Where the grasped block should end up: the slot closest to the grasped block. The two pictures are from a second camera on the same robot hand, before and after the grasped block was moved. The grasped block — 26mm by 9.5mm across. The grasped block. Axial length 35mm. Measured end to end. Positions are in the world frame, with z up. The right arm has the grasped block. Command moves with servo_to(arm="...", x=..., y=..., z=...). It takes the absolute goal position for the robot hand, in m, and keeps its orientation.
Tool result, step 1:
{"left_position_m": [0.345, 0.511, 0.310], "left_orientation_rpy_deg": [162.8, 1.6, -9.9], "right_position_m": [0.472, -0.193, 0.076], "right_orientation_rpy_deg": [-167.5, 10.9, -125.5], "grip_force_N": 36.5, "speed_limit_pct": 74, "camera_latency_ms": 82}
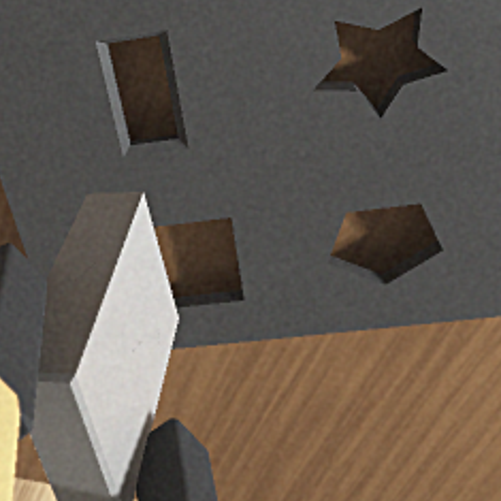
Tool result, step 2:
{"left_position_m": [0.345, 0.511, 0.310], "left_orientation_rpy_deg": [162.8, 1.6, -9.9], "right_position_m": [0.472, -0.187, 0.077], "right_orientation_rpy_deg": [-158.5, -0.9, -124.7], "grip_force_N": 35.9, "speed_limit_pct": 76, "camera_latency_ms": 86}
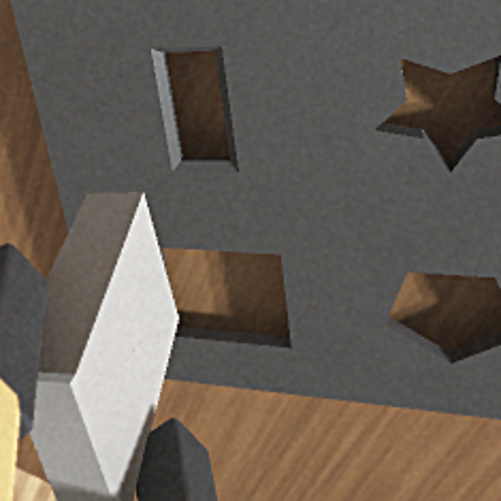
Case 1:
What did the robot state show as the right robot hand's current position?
[0.472, -0.187, 0.077]
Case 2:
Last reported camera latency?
86 ms
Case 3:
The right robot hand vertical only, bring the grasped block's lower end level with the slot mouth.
servo_to(arm="right", x=0.472, y=-0.187, z=0.032)
